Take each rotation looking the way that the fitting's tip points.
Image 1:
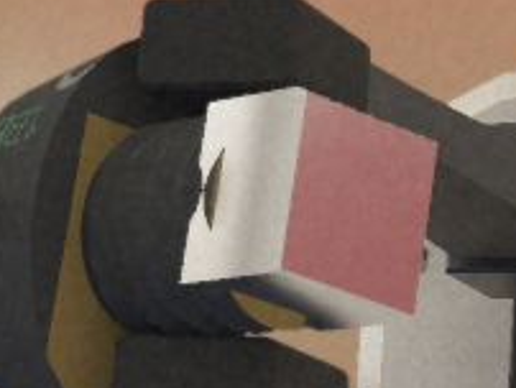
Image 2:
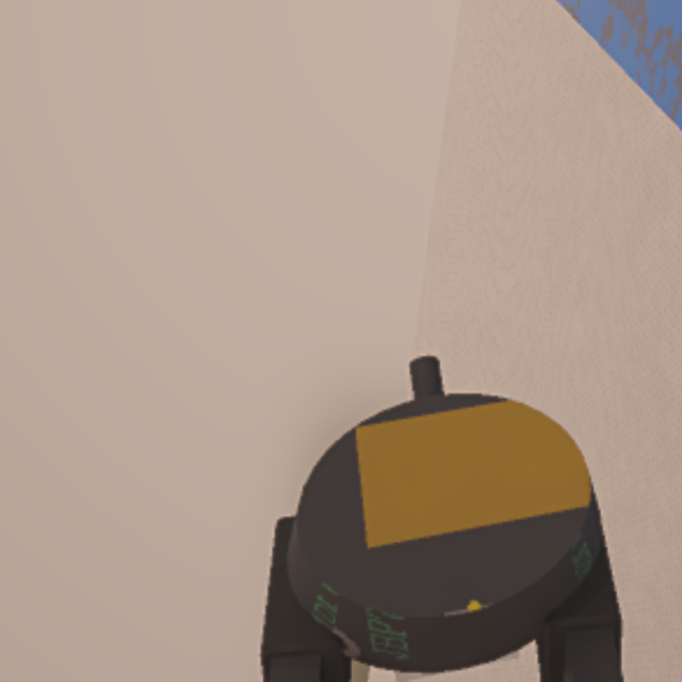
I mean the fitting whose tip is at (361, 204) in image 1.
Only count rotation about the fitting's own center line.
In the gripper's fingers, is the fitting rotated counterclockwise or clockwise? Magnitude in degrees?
6° counterclockwise

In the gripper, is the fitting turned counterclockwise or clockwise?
Counterclockwise
